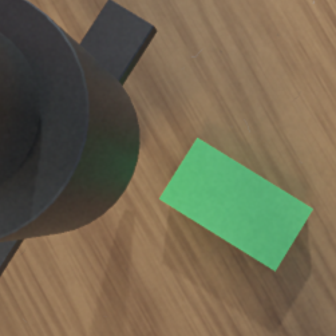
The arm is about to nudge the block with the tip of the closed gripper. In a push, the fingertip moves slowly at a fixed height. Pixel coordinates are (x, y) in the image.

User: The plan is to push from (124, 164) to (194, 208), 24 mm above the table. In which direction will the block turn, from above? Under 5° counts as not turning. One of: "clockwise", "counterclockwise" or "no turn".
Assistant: counterclockwise
